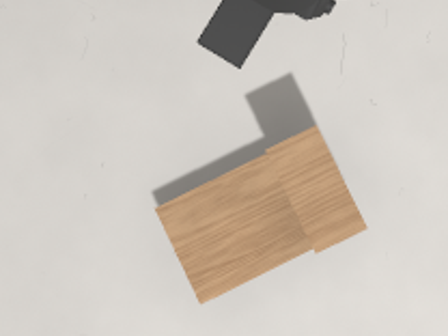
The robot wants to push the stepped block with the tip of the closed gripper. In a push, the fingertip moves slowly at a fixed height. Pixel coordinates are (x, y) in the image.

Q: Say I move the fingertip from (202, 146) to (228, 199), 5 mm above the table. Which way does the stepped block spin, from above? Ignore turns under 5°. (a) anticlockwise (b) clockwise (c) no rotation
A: a
